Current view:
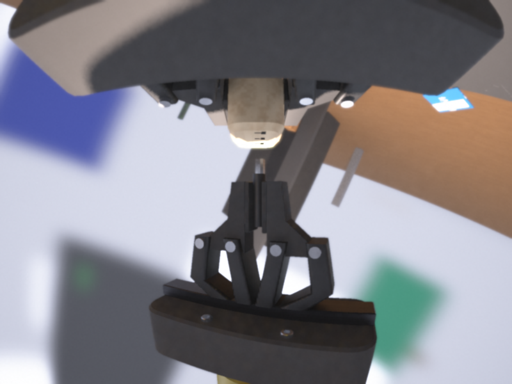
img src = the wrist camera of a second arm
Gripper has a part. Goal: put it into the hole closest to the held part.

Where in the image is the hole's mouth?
(259, 143)
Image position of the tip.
(259, 159)
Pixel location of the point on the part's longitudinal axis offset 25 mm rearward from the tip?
(259, 218)
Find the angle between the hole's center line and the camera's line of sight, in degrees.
79 deg
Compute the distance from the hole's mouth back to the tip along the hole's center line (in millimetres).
7 mm
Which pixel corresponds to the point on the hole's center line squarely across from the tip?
(259, 160)
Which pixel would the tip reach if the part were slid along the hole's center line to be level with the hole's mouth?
(259, 142)
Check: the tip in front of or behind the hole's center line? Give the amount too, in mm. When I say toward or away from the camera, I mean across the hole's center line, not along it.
Can't tell exactly from this view: somewhere between 8 mm in front and 2 mm behind. A closer look or another angle would help.
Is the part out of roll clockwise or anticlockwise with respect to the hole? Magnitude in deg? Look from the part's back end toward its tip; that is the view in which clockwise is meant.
Hard to tell from this view: somewhere between 18 deg clockwise and 36 deg anticlockwise. I'd look again from closer, or from another side.
